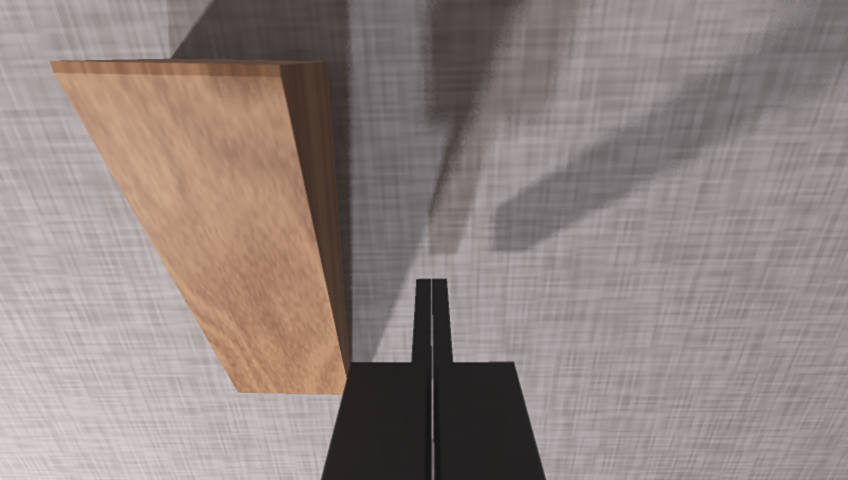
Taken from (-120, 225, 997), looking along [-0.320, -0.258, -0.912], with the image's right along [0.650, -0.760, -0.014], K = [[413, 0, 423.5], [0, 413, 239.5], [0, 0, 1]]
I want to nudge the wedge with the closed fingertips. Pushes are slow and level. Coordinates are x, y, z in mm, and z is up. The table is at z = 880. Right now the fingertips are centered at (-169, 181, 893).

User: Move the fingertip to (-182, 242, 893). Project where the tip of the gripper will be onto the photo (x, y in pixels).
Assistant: (226, 203)

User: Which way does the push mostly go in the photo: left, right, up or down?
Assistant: left

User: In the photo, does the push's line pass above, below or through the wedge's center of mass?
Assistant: Through it

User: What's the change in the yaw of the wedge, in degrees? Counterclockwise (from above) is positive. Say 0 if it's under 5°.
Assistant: 0

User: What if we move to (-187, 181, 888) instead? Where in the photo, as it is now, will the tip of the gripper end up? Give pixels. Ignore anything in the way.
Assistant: (395, 324)
